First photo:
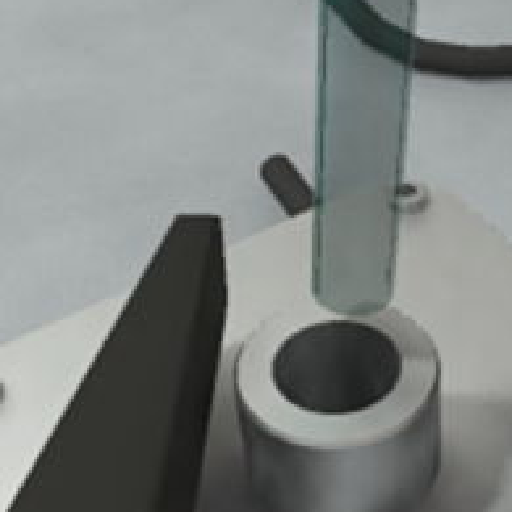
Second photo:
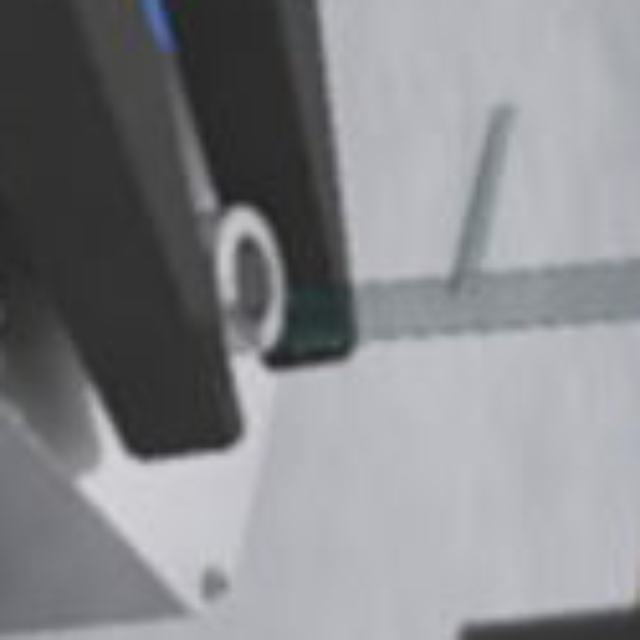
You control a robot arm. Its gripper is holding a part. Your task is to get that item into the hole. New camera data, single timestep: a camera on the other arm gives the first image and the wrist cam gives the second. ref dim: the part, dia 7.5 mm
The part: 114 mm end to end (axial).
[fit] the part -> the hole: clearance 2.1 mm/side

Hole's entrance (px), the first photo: (336, 366)
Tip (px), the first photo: (352, 288)
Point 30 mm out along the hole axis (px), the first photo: (315, 89)
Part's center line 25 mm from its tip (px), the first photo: (365, 50)
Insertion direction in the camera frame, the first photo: [0.03, 0.71, 0.71]
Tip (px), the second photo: (292, 318)
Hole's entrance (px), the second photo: (253, 279)
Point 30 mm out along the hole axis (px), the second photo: (481, 249)
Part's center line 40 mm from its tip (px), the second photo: (596, 292)
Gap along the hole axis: 5 mm
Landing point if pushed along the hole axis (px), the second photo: (258, 322)
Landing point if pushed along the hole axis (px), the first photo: (355, 324)

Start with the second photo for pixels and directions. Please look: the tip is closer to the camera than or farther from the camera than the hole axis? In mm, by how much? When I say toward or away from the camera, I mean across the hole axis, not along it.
0 mm

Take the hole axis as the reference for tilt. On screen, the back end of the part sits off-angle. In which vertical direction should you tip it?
Up

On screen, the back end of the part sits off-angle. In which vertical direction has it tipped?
Down

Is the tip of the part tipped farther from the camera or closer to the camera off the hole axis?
Farther

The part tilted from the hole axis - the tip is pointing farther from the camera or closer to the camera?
Farther
